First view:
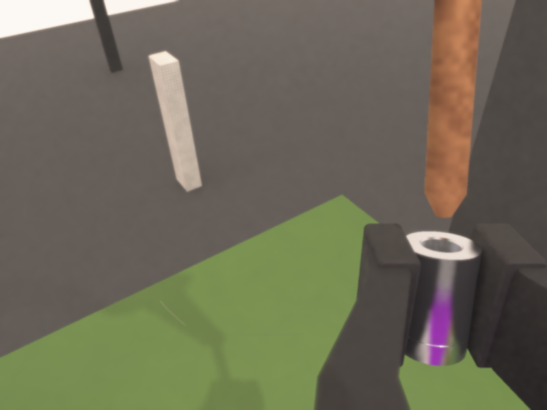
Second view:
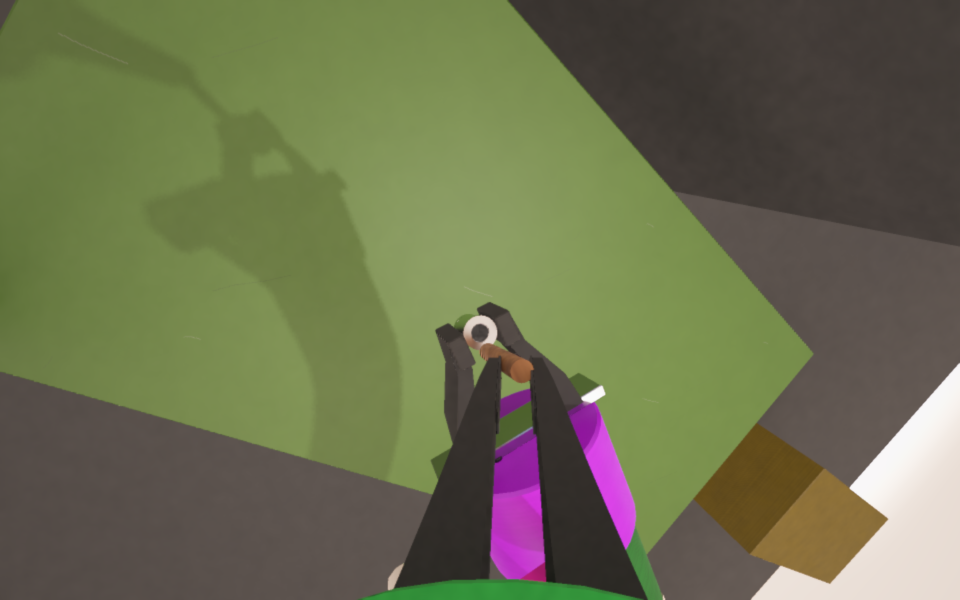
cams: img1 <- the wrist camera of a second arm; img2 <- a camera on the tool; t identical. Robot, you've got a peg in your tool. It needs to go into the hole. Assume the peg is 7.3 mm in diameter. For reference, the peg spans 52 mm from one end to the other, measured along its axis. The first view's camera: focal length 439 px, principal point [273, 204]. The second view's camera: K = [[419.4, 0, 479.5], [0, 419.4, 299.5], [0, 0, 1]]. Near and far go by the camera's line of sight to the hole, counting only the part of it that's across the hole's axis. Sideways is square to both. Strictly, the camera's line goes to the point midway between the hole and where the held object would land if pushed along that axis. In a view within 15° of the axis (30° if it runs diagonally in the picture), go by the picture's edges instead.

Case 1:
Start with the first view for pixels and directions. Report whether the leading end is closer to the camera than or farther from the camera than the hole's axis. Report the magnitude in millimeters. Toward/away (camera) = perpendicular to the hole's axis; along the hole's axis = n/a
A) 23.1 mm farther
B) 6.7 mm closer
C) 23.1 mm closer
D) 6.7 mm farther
B
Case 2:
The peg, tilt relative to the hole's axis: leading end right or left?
right
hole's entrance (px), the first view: [441, 244]
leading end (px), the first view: [443, 215]
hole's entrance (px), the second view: [480, 332]
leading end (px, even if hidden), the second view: [485, 350]
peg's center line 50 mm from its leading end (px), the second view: [520, 370]
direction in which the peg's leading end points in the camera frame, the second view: [-0.20, 0.00, 0.98]
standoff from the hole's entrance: 8.4 mm
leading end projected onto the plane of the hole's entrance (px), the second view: [481, 348]
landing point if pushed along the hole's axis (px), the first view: [438, 256]
